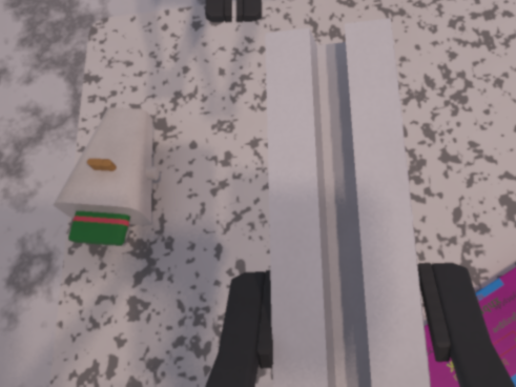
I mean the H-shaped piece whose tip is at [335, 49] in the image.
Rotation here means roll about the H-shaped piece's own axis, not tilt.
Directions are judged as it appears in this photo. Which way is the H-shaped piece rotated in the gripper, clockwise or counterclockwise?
counterclockwise
